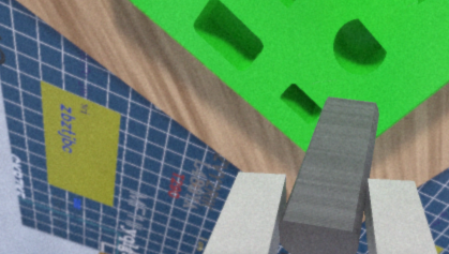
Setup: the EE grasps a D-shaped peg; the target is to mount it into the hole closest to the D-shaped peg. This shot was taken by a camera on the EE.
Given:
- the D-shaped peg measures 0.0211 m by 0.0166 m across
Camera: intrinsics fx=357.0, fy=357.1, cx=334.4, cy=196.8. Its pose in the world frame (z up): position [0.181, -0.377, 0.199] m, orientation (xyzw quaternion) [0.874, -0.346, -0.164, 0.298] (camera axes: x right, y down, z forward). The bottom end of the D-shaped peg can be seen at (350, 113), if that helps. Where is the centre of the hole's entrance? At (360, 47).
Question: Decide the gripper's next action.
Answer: Tilt the D-shaped peg's tail end 5° right and 5° to the near side, pivoting on its tip. Twist it 42° clockwise, as seen from its tail end. Move the D-shaped peg 1.3 mm right and 11.2 mm to the near side. Then slide it straight in.
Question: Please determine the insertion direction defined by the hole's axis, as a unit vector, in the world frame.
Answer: [0.00, 0.00, -1.00]
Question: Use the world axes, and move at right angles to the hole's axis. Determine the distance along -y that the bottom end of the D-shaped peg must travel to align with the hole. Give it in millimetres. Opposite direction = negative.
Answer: -6.5
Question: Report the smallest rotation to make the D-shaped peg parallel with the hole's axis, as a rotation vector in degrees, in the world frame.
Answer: [0, 7, 0]
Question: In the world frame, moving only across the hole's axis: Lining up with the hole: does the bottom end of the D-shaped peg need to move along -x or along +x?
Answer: +x
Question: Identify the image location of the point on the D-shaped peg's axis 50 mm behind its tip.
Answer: (325, 210)
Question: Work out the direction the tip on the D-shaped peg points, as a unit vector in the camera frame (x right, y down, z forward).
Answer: [0.17, -0.69, 0.70]
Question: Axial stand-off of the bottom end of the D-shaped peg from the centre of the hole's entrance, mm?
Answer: 42.1 mm
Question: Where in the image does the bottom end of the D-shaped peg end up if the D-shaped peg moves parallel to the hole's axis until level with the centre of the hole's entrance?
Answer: (355, 72)
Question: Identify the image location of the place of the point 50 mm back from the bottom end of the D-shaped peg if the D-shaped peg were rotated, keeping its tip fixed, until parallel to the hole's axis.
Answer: (342, 199)
